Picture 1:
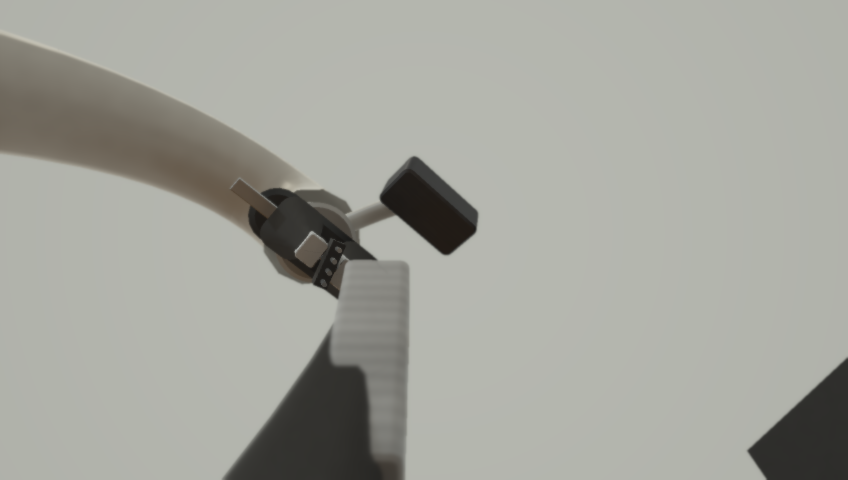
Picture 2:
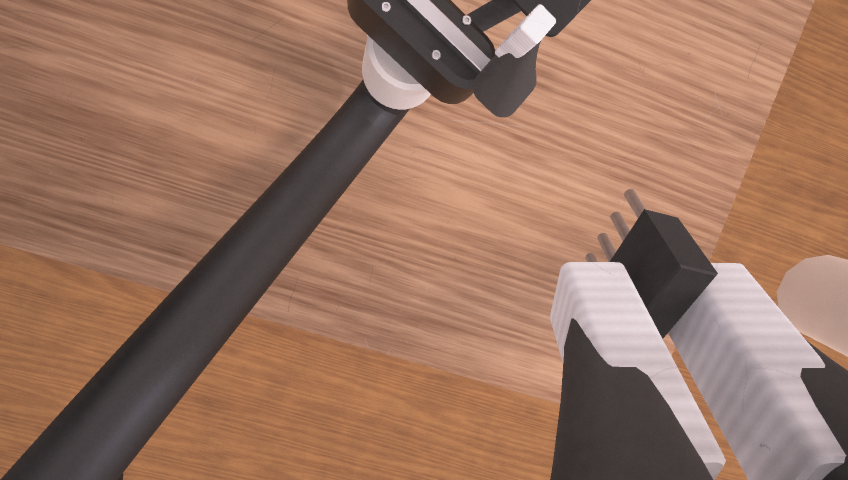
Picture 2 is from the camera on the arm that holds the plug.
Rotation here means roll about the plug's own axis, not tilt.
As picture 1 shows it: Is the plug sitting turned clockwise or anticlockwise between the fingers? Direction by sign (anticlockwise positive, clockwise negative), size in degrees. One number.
15
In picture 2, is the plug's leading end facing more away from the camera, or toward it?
Away
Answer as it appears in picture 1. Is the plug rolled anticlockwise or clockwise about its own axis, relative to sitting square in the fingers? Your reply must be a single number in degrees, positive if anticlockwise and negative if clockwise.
15
